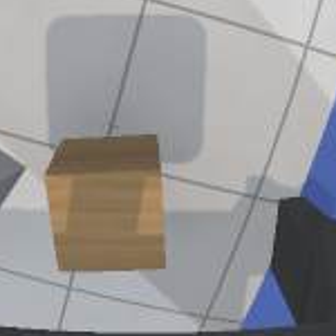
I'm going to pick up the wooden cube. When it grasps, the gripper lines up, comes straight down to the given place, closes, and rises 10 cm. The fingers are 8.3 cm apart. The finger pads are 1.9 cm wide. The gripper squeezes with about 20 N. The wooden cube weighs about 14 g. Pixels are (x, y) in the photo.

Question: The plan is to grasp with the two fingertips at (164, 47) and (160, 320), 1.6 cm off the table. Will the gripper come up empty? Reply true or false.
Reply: false
